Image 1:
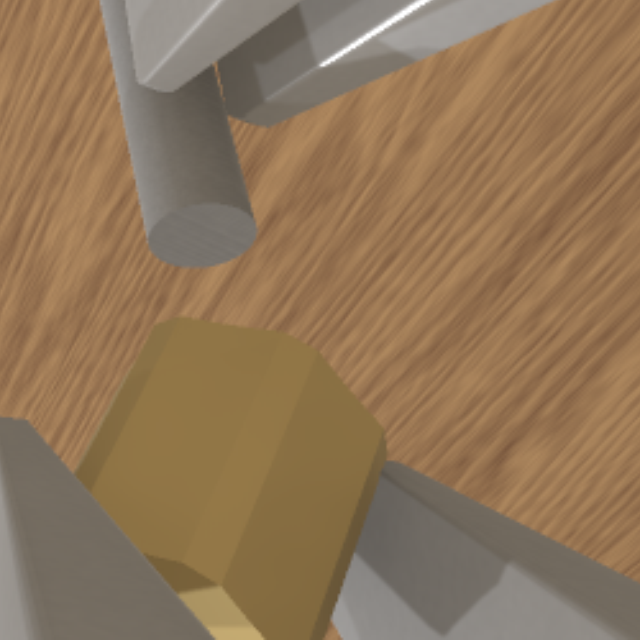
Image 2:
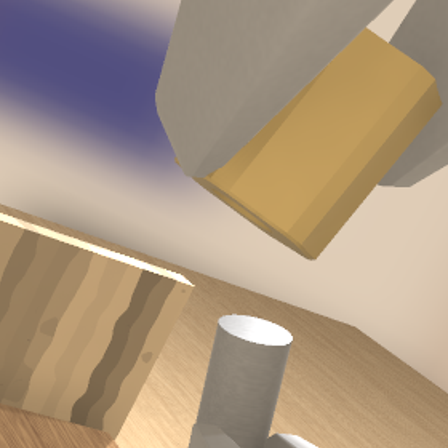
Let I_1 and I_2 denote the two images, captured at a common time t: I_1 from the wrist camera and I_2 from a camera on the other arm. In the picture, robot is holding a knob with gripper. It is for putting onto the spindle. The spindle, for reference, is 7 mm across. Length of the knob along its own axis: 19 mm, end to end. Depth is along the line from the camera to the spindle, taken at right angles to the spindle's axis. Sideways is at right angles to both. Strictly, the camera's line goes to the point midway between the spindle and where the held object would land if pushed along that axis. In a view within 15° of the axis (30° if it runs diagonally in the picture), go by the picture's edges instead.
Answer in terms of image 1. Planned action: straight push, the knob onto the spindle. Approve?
No. Swing the knob's tail end 25° right and 17° away from the camera, pivoting on its leading end. Shift the knob 4 mm towards the camera. Then slide it straight on.
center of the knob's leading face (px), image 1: [250, 412]
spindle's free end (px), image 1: [202, 236]
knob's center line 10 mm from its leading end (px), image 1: [199, 528]
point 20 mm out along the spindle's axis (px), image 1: [266, 513]
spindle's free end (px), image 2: [255, 329]
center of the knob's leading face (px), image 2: [241, 210]
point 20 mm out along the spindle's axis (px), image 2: [301, 131]
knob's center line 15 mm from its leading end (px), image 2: [340, 86]
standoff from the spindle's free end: 11 mm
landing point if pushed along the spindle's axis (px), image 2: [217, 316]
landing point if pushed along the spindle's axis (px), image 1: [216, 268]
